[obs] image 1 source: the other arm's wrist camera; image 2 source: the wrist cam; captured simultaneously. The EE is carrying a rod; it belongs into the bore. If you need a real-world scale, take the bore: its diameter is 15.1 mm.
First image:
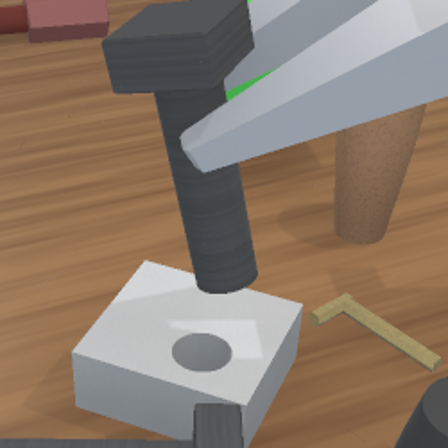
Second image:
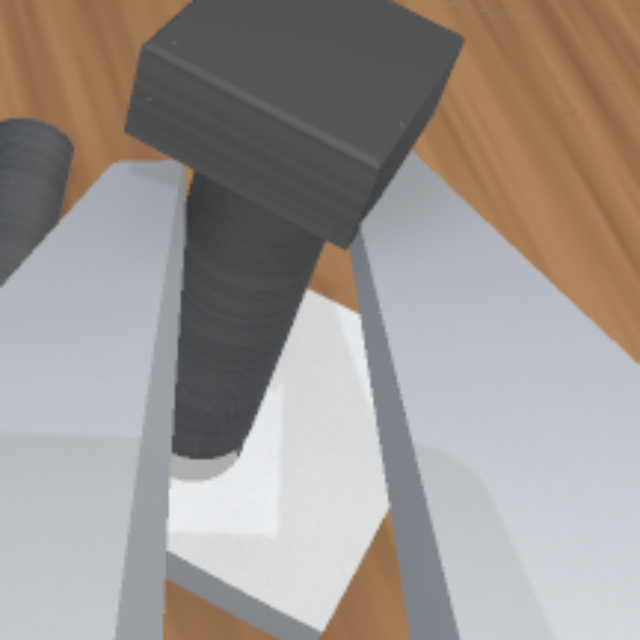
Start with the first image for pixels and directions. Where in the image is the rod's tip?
[227, 277]

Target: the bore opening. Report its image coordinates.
[201, 352]

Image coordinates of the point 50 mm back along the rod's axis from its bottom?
[183, 62]

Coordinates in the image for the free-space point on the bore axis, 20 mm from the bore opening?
[205, 286]

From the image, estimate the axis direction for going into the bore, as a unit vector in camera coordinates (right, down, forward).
[-0.04, 0.71, 0.70]

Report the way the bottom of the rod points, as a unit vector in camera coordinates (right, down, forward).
[0.19, 0.78, 0.60]

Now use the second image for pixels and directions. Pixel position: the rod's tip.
[195, 409]

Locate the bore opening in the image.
[192, 432]

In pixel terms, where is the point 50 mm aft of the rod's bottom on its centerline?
[291, 112]

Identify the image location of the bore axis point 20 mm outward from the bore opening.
[195, 378]

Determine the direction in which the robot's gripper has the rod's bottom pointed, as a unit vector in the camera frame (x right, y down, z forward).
[-0.26, 0.77, 0.59]

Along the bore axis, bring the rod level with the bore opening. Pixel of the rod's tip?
[191, 465]

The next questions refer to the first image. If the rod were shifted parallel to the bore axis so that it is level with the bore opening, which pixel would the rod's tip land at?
[222, 351]

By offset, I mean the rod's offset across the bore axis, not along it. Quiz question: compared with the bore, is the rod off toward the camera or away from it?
Away from it

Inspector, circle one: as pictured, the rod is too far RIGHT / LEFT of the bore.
Right

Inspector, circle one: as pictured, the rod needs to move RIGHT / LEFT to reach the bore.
Left

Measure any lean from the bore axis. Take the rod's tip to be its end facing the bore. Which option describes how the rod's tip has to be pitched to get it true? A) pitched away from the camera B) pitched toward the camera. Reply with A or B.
A

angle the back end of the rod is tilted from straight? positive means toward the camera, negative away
-7°

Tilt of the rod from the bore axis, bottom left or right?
Right
